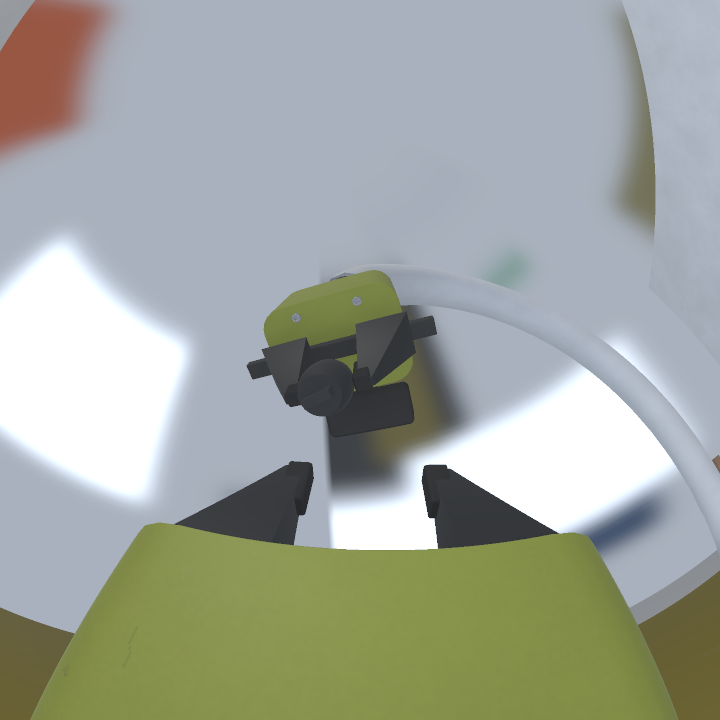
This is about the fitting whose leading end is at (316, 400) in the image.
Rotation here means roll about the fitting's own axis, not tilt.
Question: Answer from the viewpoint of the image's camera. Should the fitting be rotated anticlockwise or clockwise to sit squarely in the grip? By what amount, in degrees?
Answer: 12° clockwise
